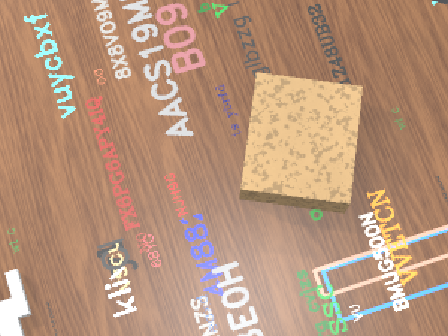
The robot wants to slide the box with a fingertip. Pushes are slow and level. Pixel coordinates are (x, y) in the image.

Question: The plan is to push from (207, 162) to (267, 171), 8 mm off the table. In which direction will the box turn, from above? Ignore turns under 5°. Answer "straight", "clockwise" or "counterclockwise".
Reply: counterclockwise
